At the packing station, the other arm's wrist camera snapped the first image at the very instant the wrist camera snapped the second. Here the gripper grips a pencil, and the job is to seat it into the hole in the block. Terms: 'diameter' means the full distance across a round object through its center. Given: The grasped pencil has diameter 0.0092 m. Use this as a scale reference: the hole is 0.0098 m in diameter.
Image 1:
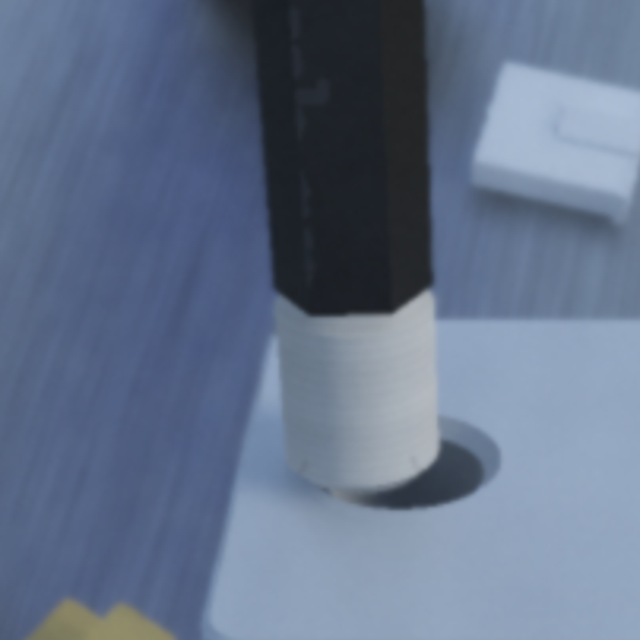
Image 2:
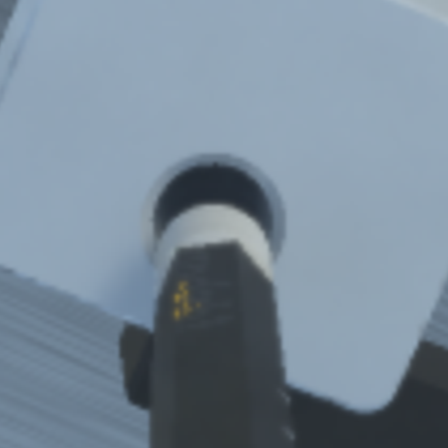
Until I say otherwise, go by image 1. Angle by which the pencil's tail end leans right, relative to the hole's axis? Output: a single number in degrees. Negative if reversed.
0
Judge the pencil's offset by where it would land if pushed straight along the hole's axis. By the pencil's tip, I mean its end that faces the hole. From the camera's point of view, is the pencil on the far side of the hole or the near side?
The near side
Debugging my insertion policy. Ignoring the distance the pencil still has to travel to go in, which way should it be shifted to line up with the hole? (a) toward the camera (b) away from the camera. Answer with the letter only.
b
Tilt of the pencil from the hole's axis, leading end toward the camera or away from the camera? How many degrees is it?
toward, 1°
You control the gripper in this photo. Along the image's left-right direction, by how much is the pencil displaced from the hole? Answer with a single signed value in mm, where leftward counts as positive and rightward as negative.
+3 mm
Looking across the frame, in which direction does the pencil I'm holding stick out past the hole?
To the left.
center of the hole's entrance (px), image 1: (404, 459)
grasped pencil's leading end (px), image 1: (362, 464)
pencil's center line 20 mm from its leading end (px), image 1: (346, 146)
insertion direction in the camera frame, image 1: [0.00, 0.85, 0.52]
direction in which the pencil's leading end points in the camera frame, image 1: [0.01, 0.87, 0.50]
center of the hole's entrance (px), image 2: (213, 224)
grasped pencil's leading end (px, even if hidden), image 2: (213, 257)
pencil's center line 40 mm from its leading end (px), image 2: (219, 403)
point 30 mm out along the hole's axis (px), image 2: (228, 323)
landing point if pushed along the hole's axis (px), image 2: (213, 256)
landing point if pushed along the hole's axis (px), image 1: (362, 467)
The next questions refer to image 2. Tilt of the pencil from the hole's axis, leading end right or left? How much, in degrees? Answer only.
right, 1°
